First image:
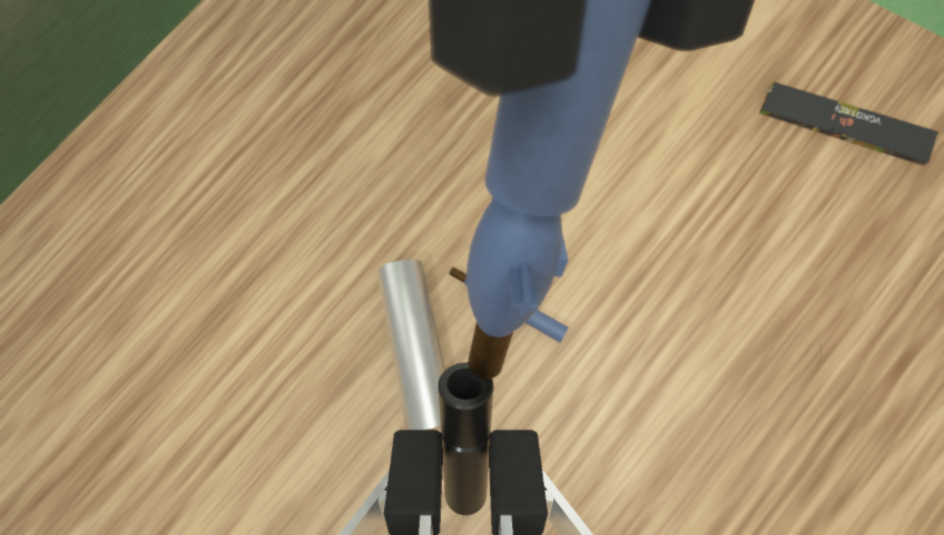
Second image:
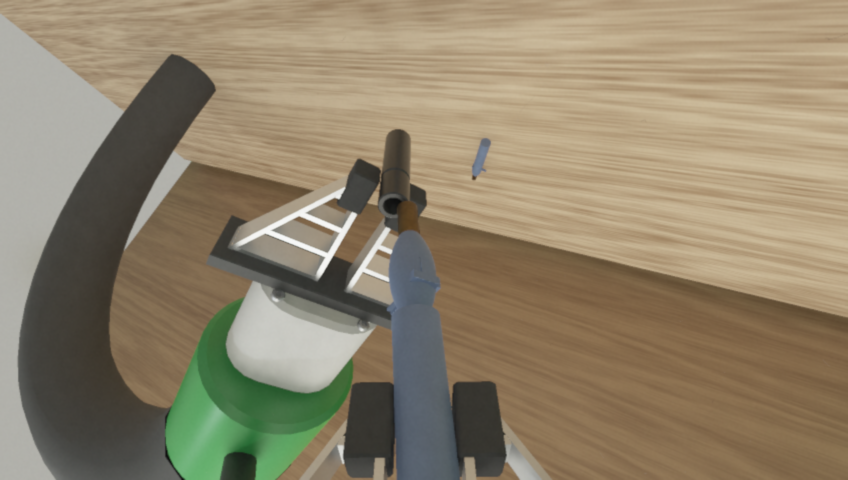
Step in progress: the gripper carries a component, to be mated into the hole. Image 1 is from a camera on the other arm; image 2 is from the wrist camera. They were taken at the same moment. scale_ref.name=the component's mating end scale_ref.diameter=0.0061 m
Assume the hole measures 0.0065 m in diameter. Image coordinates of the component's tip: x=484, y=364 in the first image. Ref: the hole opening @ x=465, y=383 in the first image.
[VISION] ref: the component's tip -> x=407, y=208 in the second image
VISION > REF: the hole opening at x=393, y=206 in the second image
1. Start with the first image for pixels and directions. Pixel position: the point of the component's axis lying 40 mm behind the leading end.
x=536, y=168
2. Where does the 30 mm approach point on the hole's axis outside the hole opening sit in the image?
x=465, y=245
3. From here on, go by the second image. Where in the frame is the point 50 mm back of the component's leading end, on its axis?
x=419, y=367
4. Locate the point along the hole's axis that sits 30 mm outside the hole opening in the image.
x=387, y=278
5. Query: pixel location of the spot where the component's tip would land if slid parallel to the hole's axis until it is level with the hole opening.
x=407, y=204
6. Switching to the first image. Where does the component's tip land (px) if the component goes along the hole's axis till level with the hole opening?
x=484, y=371
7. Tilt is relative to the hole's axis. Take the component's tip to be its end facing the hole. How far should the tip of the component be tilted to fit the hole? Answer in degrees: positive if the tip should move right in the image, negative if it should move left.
+7°
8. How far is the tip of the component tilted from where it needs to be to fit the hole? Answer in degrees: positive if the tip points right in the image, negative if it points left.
-7°
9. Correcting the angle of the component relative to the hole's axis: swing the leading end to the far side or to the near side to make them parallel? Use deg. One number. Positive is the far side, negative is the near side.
-4
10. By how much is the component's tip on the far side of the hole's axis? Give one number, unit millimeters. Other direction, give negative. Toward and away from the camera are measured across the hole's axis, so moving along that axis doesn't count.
2.7
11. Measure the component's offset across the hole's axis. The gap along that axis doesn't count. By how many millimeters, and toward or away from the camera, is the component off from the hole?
2.7 mm away from the camera.
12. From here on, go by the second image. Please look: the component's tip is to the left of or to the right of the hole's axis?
right
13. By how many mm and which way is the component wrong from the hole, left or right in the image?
4.1 mm right
